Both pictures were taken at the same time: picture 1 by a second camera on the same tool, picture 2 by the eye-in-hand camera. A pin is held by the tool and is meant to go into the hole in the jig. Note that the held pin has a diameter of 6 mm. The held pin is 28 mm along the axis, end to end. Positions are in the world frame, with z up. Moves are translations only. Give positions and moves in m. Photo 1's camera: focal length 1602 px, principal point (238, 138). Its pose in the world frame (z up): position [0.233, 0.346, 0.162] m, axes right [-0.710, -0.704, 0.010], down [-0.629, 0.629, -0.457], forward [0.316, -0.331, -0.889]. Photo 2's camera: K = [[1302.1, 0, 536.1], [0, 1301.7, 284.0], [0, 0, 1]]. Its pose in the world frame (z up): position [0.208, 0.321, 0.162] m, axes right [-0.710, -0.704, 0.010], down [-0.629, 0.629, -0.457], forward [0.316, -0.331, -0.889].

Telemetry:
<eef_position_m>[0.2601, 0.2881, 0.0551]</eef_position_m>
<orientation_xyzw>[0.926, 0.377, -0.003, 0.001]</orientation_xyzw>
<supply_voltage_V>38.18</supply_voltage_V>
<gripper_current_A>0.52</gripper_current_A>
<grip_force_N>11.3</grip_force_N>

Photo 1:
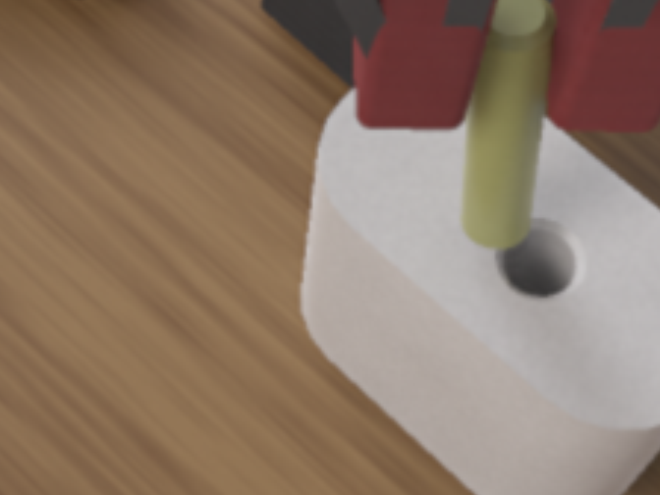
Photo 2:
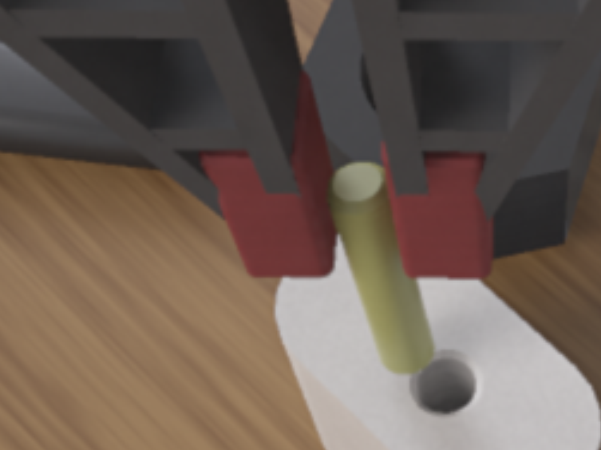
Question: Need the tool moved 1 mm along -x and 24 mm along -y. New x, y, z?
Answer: [0.2591, 0.2641, 0.0551]
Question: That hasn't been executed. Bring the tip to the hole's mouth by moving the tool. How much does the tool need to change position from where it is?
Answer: [-0.0046, -0.0010, -0.0017]
